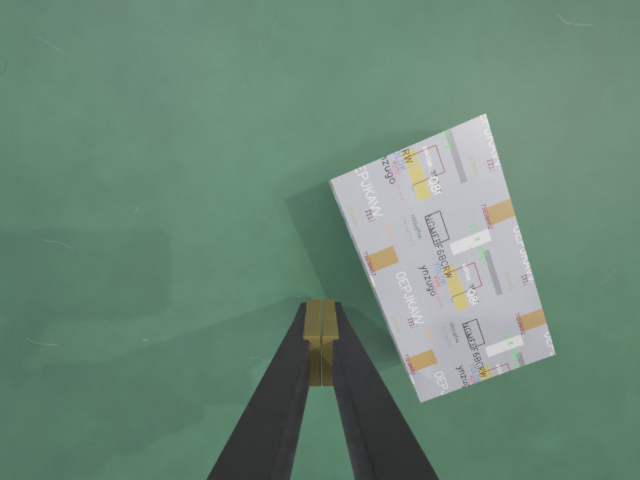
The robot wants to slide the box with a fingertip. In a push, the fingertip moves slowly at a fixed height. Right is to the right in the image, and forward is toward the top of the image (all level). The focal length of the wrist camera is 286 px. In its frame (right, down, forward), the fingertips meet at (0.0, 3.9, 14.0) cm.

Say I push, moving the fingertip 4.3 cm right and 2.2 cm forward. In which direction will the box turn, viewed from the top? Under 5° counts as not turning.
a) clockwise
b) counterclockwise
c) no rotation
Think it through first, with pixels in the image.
The push goes from (320, 319) to (411, 275).
In the image, it goes mostly right.
The center of mass is at (434, 262).
The push's line passes through the center of mass.
Pushing right, through the center of mass, slides it with almost no turn.
Answer: c
